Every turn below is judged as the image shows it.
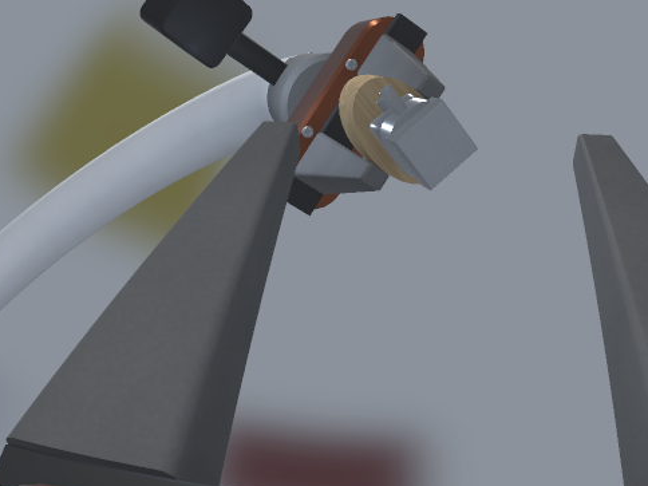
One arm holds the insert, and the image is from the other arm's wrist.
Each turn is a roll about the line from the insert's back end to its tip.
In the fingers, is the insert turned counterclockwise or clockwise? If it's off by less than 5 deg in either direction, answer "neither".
clockwise
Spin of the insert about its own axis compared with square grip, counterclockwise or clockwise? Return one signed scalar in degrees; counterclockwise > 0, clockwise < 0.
-17.8
